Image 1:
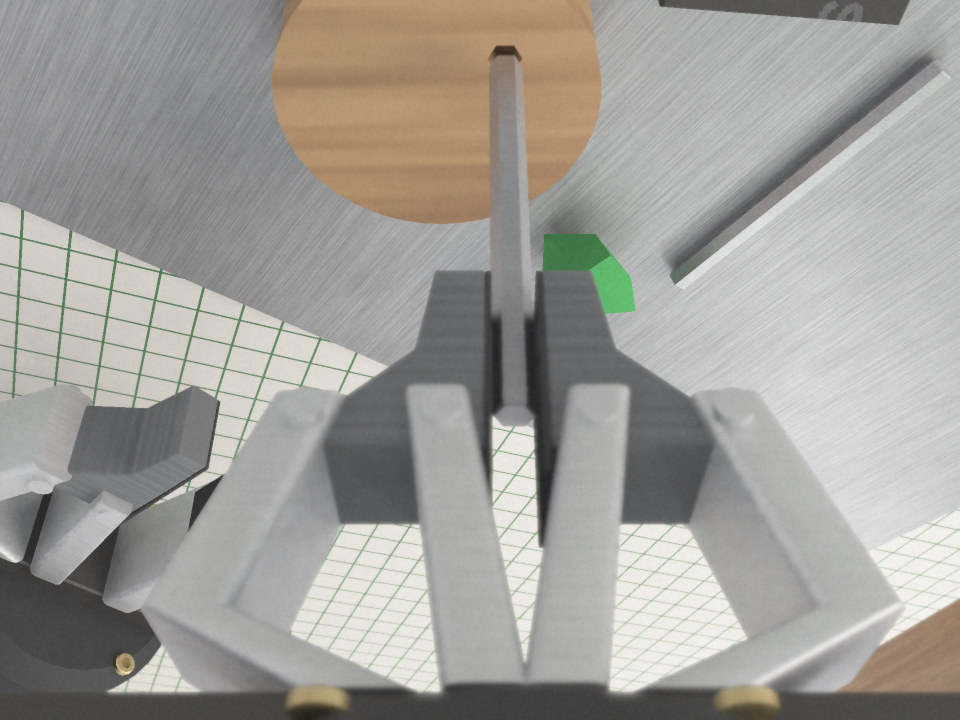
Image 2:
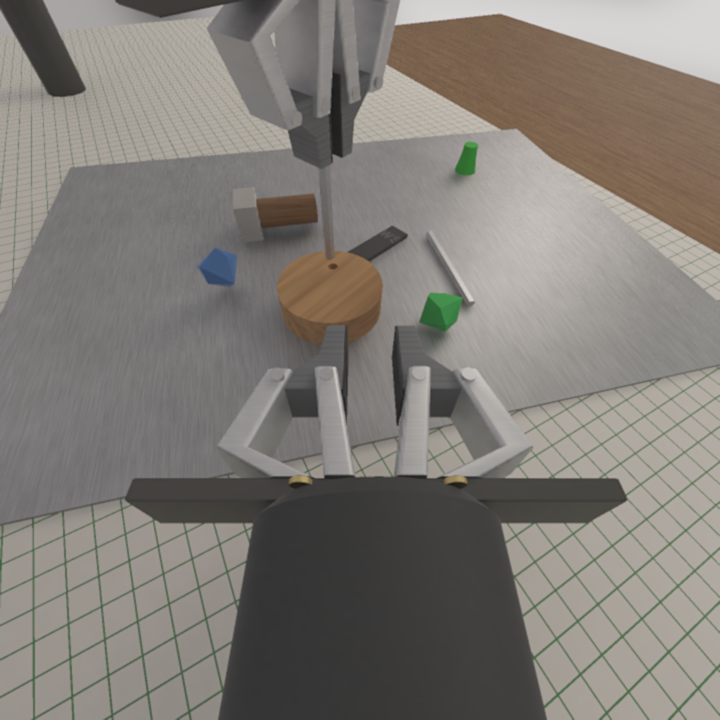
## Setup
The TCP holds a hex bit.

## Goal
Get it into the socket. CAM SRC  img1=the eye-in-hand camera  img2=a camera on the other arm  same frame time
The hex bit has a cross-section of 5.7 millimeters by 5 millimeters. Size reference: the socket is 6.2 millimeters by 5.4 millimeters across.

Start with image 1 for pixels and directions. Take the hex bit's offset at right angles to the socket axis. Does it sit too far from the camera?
No.
